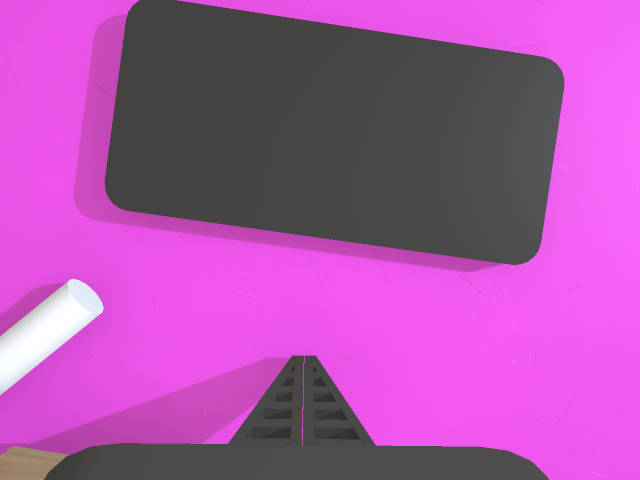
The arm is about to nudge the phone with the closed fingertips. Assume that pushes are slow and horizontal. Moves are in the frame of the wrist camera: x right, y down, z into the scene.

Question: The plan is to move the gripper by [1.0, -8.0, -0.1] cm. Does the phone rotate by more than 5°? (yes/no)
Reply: no

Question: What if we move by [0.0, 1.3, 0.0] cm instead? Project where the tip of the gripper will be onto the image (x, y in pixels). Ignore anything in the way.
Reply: [304, 396]
